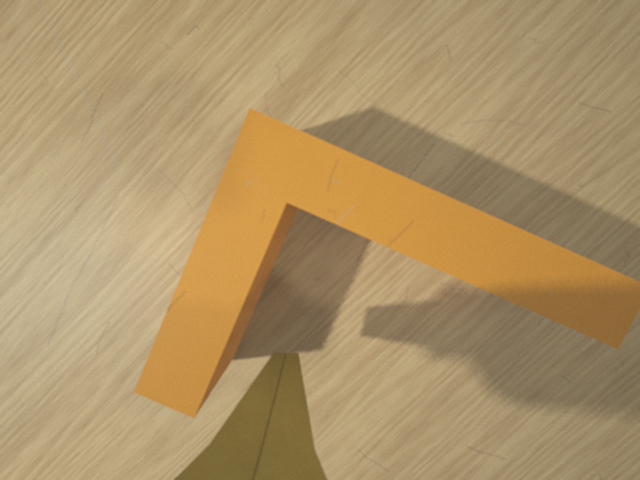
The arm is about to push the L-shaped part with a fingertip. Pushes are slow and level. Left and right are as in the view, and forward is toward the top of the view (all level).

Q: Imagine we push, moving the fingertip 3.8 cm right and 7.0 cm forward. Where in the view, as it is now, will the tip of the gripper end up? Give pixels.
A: (427, 112)

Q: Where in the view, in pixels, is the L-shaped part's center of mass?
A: (347, 249)

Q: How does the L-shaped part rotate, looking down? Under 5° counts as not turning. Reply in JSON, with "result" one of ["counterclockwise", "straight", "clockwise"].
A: {"result": "straight"}

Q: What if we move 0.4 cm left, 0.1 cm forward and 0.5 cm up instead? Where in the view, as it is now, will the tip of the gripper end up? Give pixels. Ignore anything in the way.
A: (270, 371)

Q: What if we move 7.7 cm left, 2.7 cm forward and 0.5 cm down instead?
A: (29, 269)

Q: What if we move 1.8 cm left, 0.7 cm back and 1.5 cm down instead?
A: (239, 366)

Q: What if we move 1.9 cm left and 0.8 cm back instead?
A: (222, 393)
